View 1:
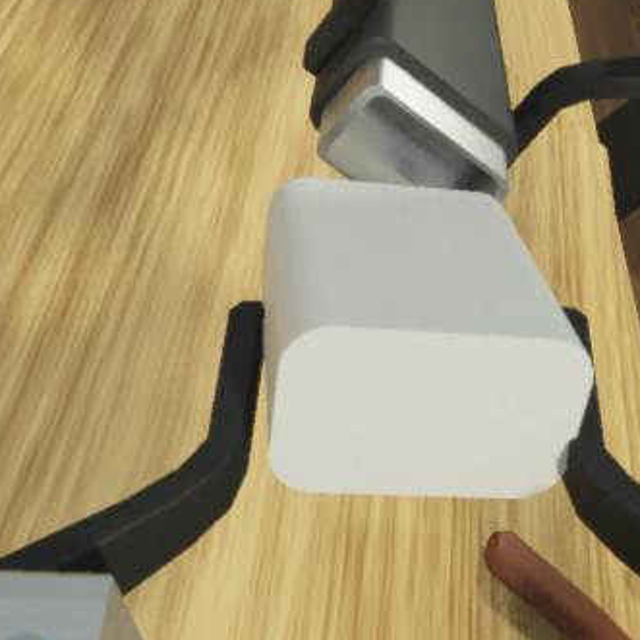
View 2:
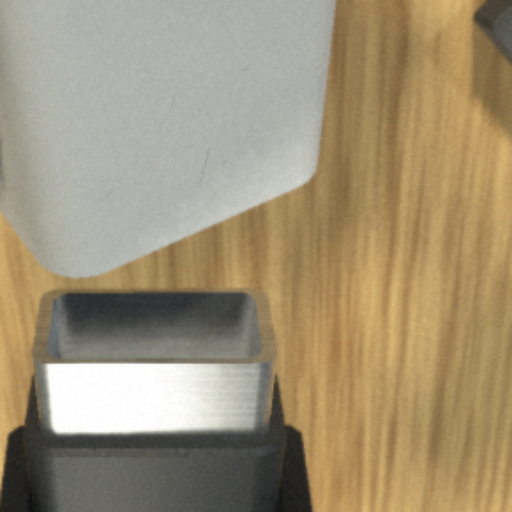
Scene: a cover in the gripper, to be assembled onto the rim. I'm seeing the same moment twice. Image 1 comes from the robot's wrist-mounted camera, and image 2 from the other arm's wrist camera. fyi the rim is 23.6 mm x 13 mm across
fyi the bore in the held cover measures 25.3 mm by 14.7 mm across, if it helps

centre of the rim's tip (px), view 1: x=413, y=170
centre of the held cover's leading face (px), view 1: x=383, y=254
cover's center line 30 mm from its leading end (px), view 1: x=425, y=397
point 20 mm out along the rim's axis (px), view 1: x=412, y=258
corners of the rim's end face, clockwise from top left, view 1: x=373, y=78, x=515, y=187, x=449, y=251, x=310, y=152
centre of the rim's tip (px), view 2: x=154, y=324
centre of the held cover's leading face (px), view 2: x=153, y=177
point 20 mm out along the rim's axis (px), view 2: x=153, y=127
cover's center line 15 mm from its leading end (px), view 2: x=144, y=24
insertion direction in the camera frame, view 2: [0.02, 0.74, 0.68]
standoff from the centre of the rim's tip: 12.8 mm
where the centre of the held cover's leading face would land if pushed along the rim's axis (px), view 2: x=154, y=293
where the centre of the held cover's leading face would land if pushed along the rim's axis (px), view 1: x=386, y=198
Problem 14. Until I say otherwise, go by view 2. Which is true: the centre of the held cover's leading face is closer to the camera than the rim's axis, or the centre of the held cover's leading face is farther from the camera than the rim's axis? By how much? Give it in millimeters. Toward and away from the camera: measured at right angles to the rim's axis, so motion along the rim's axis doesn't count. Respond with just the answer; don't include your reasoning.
farther, 5.5 mm
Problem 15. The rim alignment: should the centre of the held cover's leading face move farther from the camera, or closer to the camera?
closer
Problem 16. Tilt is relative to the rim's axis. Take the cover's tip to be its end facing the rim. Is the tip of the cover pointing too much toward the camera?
No
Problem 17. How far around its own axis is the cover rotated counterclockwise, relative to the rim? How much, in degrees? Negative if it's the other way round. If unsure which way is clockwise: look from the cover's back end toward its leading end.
30
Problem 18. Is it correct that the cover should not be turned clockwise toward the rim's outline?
No
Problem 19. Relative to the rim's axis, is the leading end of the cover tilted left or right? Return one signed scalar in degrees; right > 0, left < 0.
3
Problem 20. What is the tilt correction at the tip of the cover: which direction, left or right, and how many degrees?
Left, 3°
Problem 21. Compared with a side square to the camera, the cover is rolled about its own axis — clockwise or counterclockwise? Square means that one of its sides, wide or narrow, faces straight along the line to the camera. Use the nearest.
counterclockwise
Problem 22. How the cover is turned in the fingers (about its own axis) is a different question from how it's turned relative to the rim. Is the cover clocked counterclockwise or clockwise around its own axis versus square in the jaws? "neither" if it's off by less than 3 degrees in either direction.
clockwise
